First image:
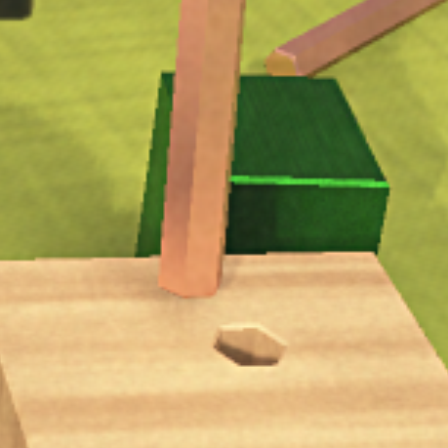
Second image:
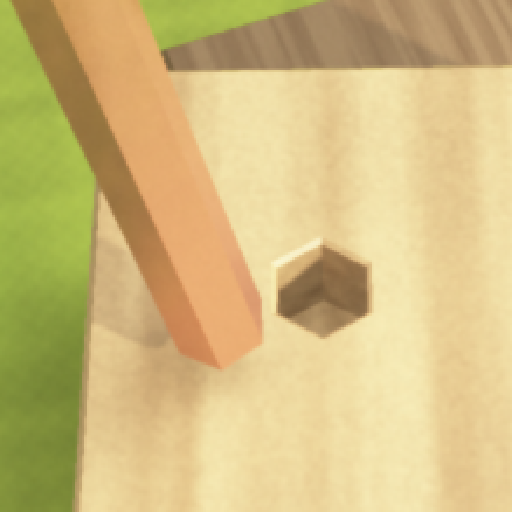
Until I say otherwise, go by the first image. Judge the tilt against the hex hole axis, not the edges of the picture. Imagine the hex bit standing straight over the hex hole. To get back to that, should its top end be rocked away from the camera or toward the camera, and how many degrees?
Toward the camera, 9 degrees.
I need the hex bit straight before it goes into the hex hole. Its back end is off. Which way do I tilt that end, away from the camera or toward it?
Toward the camera.
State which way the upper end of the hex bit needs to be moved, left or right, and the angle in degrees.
Right, 4 degrees
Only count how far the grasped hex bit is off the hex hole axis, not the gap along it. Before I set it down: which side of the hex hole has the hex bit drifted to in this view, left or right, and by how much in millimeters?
Left, 7.8 millimeters
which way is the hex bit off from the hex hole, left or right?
left
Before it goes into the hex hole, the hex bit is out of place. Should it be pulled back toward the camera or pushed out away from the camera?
Pulled back
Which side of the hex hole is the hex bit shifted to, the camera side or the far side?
The far side, 5.4 mm.
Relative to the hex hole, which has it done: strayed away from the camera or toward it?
away
